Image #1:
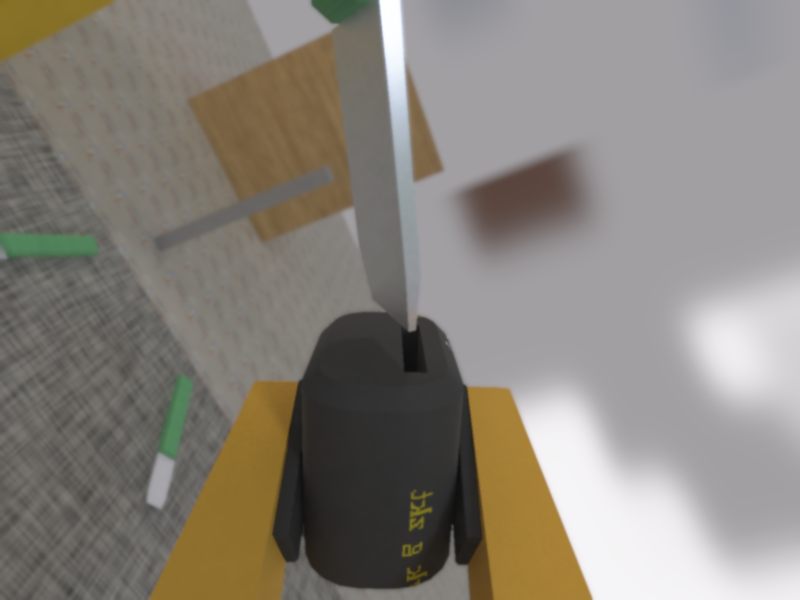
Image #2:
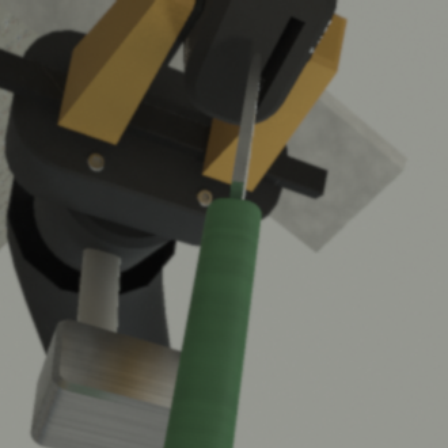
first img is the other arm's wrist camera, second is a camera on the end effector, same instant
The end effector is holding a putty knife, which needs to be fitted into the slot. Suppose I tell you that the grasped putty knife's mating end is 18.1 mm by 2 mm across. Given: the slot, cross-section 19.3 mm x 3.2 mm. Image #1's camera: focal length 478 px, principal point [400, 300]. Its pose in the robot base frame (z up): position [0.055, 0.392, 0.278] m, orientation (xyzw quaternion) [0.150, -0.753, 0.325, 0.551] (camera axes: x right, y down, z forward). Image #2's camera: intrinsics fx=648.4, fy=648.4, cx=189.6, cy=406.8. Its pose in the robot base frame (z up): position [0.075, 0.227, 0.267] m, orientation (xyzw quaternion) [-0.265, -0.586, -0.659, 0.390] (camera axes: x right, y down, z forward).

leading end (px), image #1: [392, 313]
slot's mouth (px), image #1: [412, 345]
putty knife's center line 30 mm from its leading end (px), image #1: [367, 83]
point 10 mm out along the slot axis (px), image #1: [415, 281]
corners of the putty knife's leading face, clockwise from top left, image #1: [372, 299], [378, 298], [415, 330], [408, 331]
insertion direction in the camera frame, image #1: [-0.04, 0.96, 0.27]
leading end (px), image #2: [254, 88]
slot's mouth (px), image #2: [273, 66]
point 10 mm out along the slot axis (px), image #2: [277, 95]
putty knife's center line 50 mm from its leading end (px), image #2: [224, 283]
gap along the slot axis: 6 mm
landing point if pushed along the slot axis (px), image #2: [252, 71]
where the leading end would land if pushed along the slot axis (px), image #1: [390, 351]
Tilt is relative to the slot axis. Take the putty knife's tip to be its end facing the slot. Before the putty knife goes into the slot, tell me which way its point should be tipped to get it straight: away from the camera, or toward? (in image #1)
Toward
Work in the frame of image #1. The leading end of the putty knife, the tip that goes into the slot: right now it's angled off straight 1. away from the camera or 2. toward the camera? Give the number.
1
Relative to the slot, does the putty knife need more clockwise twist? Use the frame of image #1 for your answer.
Yes.
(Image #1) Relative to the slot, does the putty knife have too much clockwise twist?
No.
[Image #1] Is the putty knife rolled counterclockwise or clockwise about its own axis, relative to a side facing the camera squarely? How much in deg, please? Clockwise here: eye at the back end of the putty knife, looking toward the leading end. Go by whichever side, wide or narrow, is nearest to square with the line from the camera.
counterclockwise, 20°
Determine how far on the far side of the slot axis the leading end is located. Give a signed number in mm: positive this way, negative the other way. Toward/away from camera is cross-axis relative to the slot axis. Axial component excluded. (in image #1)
-3
